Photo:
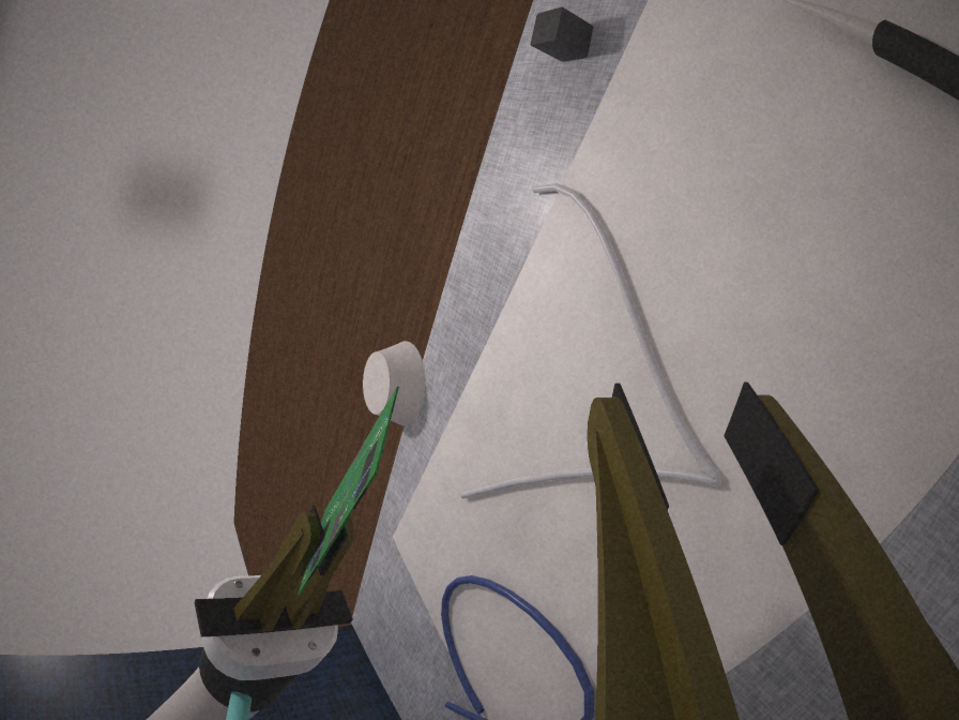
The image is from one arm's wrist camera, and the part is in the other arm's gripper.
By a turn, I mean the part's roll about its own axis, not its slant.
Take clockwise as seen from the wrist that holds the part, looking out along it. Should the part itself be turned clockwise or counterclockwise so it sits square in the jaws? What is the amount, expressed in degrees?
31° clockwise
